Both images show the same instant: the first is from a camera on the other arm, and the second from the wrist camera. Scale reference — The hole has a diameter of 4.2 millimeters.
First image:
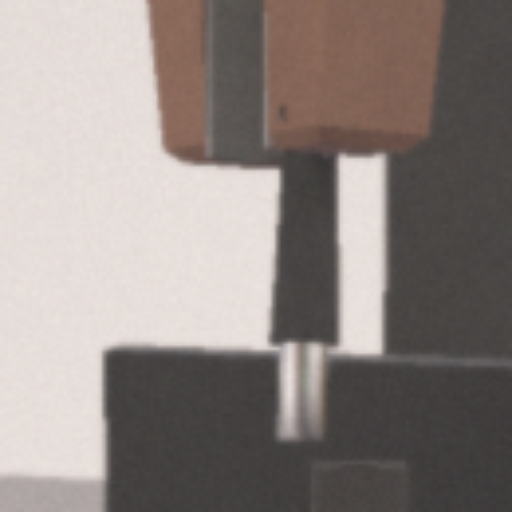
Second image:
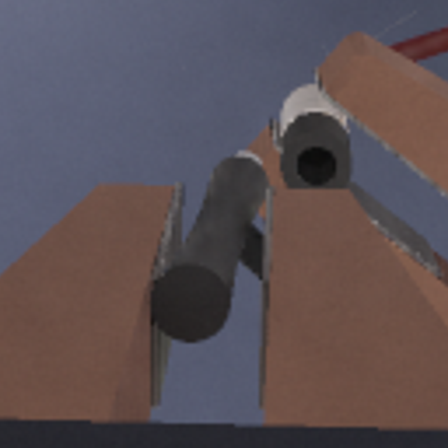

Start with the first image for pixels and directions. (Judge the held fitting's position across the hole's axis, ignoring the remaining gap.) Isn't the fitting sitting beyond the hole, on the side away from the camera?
Yes
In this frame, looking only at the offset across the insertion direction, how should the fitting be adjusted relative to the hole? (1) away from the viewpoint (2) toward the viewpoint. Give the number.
2
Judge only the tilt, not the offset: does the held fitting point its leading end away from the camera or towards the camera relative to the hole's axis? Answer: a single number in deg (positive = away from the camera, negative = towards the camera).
-5
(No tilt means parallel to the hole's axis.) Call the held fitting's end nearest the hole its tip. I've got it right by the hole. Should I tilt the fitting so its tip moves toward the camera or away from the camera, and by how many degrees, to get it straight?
Tip away from the camera, 5°
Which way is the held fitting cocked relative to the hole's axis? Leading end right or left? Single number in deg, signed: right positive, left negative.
-2
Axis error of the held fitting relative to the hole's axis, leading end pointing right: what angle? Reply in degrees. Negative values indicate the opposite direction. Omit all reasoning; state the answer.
-2
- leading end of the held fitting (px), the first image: (302, 440)
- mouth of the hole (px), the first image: (359, 464)
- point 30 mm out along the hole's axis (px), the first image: (358, 73)
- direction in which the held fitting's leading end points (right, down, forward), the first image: [-0.03, 1.00, -0.02]
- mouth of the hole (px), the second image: (316, 166)
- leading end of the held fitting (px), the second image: (245, 170)
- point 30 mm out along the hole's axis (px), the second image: (321, 257)
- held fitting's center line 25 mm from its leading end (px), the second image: (222, 224)
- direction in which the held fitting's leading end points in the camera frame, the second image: [0.05, -0.14, 0.99]
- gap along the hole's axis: 1.6 mm
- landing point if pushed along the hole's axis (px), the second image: (245, 166)
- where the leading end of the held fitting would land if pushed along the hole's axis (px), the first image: (302, 459)
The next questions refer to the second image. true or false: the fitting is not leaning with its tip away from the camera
false
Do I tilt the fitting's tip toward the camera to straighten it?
Yes.
